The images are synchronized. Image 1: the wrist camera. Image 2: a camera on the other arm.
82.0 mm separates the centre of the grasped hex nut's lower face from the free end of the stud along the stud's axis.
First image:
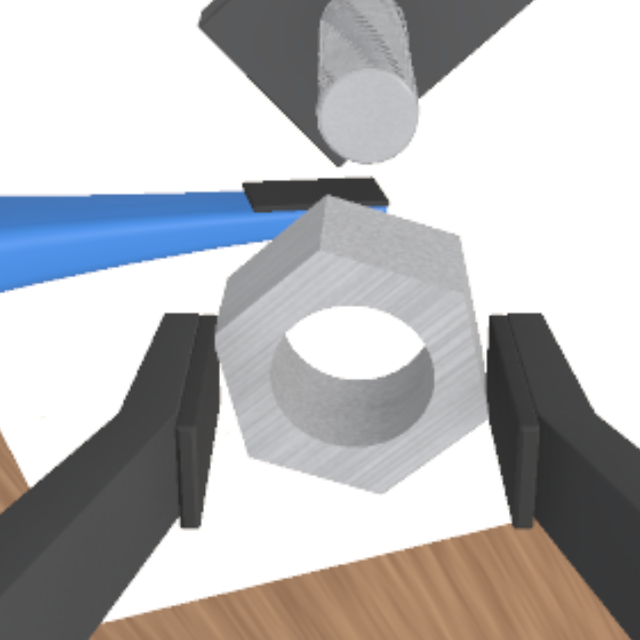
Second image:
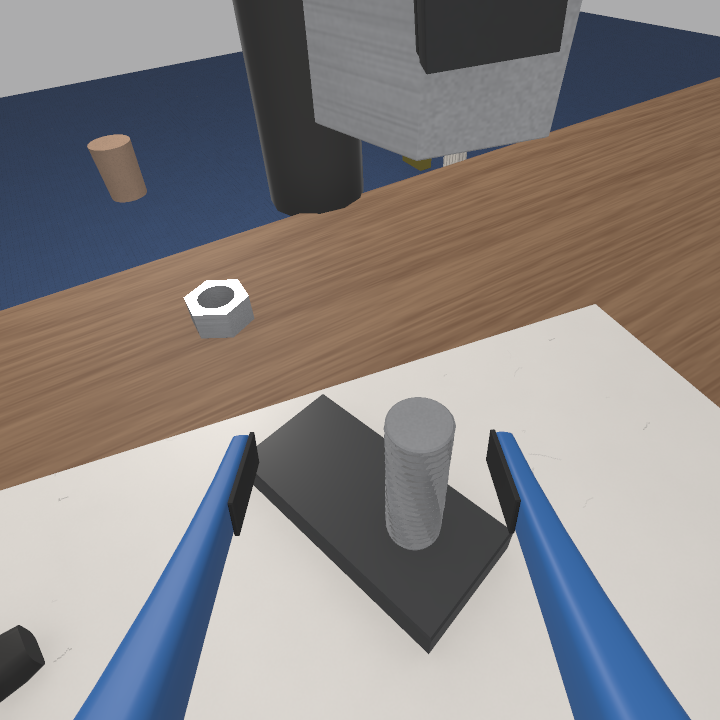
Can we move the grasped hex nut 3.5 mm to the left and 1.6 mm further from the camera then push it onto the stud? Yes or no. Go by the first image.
No. That move goes the wrong way. Tilt the grasped hex nut's rear end 3 degrees to the right, pivoting on its leading end. Shift the grasped hex nut 3.5 mm to the right and 1.6 mm further from the camera. Then slide it straight on.
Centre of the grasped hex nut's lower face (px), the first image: (356, 314)
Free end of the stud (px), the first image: (368, 118)
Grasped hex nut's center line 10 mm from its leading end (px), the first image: (354, 351)
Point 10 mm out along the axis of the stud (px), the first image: (369, 136)
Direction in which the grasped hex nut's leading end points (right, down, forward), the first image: [0.05, -0.48, 0.87]
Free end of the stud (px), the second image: (419, 422)
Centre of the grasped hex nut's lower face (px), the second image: (435, 104)
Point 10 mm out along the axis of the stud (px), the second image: (421, 398)
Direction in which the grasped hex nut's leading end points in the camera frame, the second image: [0.04, 0.67, 0.74]
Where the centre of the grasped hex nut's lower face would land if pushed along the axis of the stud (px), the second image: (416, 433)
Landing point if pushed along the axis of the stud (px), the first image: (349, 110)
